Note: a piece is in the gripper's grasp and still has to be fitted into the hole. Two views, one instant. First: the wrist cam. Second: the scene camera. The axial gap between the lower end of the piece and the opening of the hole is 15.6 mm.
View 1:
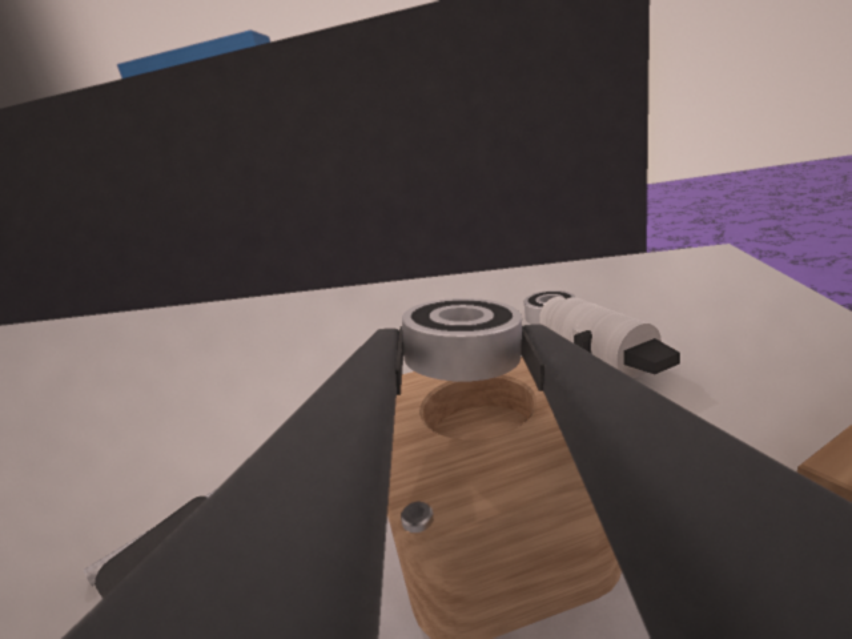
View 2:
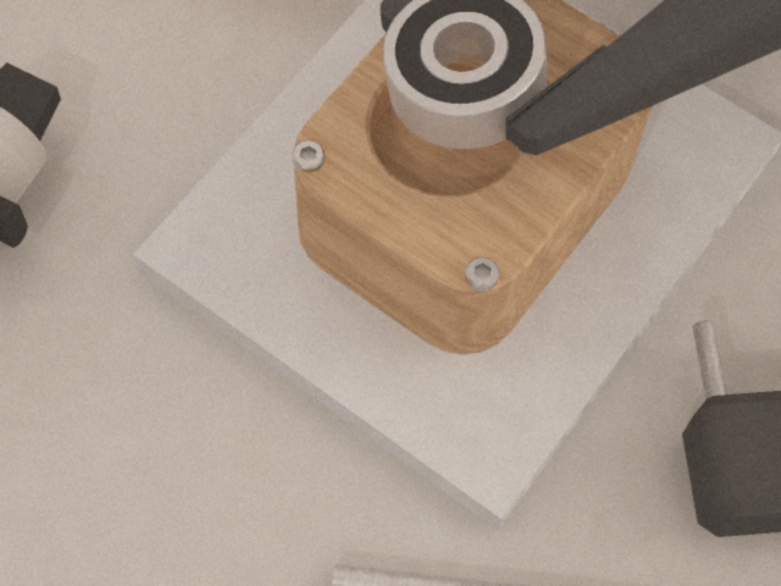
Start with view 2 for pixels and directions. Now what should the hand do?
Tilt the piece's tail end 7.8° right and 2.8° towards the camera, pivoting on its lower end. Shift the piece 3.0 mm left. Then guide it straight in.
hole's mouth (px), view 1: [476, 402]
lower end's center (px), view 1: [461, 355]
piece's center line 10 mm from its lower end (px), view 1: [461, 317]
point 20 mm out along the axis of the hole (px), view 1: [466, 334]
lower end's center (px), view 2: [467, 82]
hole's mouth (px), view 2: [446, 125]
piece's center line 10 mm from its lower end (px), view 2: [464, 49]
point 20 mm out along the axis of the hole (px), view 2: [452, 68]
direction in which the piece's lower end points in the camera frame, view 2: [0.11, 0.47, 0.88]
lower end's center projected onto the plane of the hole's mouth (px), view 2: [461, 126]
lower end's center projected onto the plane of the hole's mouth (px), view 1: [469, 408]
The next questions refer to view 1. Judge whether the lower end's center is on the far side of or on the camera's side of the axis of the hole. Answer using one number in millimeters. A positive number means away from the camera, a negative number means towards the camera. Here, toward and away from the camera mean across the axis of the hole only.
-2.2
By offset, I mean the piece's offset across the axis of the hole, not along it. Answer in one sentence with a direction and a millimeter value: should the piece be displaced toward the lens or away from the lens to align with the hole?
It should be displaced 2.2 mm away from the lens.
